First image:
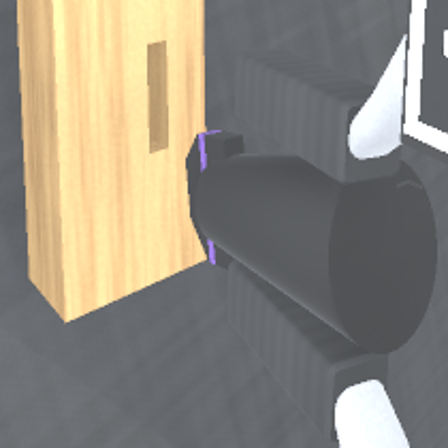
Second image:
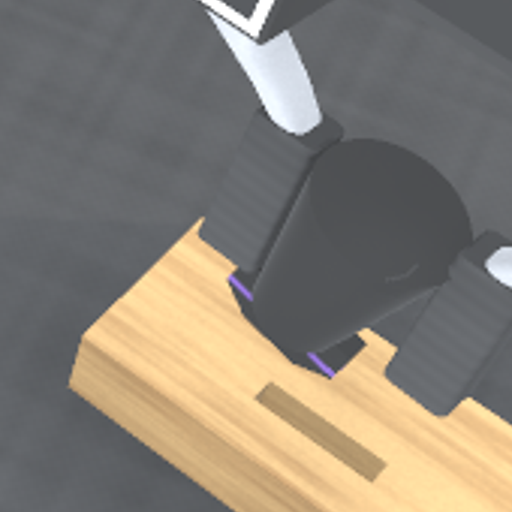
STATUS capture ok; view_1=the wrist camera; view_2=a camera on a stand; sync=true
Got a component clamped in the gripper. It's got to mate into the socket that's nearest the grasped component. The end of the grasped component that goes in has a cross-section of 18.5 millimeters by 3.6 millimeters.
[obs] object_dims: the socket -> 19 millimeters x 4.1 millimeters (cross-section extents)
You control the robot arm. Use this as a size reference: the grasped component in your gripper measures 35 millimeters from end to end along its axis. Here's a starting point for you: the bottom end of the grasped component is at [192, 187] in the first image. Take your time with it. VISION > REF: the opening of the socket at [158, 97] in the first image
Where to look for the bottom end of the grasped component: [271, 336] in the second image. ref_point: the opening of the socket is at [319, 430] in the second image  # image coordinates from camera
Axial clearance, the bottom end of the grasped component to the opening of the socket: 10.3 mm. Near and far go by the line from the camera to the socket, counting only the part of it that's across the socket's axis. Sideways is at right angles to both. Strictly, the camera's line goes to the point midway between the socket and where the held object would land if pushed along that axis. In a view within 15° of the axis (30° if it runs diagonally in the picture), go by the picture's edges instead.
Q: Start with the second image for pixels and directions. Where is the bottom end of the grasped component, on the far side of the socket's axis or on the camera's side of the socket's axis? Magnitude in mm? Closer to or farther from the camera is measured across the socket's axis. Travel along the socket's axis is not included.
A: 4 mm to the far side
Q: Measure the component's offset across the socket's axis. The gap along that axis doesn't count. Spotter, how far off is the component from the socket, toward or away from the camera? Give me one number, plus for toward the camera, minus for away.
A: -4 mm
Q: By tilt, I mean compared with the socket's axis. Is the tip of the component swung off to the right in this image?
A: No.
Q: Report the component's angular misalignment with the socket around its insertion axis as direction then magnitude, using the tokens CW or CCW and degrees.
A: CW 3
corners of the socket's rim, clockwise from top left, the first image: [146, 44], [166, 40], [168, 147], [149, 153]
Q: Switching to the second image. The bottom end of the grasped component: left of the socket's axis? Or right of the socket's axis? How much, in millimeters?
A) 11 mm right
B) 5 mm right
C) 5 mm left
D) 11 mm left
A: D
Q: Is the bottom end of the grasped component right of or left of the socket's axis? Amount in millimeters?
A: 11 mm left
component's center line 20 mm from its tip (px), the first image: [285, 218]
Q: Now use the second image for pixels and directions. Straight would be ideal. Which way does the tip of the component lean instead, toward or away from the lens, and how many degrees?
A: Away from the lens, 3°
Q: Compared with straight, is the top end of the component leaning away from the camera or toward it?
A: Toward
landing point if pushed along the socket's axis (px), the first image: [154, 163]
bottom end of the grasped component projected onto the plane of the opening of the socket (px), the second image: [254, 376]
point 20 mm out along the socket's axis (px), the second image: [361, 352]
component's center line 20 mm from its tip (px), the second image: [335, 270]
